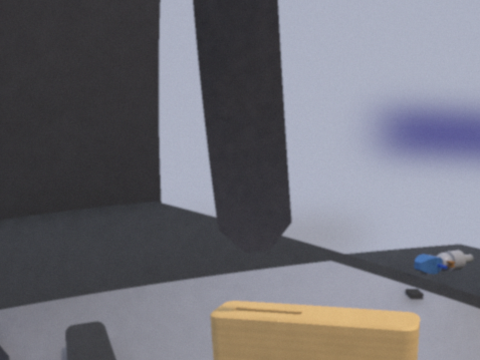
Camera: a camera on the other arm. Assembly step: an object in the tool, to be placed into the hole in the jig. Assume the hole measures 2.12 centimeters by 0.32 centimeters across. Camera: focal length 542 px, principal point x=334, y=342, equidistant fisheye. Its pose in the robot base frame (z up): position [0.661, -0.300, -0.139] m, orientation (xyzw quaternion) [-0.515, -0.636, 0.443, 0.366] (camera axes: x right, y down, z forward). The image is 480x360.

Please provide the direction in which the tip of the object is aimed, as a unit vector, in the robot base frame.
[-0.27, -0.02, -0.96]

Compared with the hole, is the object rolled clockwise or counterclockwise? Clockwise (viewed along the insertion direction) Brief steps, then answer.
Across its tip, its midline runs from x=245, y=252 to x=269, y=249
Matched to the hole, that would run from x=246, y=250 to x=269, y=251
So it's rolled about 18° counterclockwise
=> Counterclockwise

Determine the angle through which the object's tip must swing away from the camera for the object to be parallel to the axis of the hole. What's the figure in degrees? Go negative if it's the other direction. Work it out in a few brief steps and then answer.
If it were straight, the object would be seen about 80° from end-on
It's seen about 65° from end-on
Its top leans 80 - 65 = 15° towards the camera, so its tip points away from the camera
=> -15

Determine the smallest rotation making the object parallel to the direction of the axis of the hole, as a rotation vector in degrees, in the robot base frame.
[1, -16, 0]

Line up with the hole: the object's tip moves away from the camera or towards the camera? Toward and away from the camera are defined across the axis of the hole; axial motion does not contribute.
Away

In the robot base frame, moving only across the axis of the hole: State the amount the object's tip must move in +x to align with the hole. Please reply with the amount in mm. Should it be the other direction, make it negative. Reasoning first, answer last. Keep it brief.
Move right ≈ 2.1 mm, along [-0.33, 0.94, 0.00]
Move away from the camera ≈ 6.5 mm, along [-0.94, -0.33, 0.00]
x: 2.1 × -0.33 + 6.5 × -0.94 = -6.8 mm
=> -6.8

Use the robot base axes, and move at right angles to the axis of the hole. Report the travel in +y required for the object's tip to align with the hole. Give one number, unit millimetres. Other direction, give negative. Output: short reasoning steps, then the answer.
Move right ≈ 2.1 mm, along [-0.33, 0.94, 0.00]
Move away from the camera ≈ 6.5 mm, along [-0.94, -0.33, 0.00]
y: 2.1 × 0.94 + 6.5 × -0.33 = -0.2 mm
=> -0.2

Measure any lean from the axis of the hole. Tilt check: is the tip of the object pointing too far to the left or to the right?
right

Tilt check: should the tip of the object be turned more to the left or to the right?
left
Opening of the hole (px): x=266, y=310
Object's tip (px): x=257, y=251
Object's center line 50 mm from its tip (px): x=240, y=68
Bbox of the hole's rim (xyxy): [231, 306, 302, 314]
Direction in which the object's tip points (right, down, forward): [0.03, 0.81, 0.58]
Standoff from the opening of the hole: 19.1 mm
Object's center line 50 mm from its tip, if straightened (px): x=256, y=69
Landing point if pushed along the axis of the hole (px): x=259, y=317
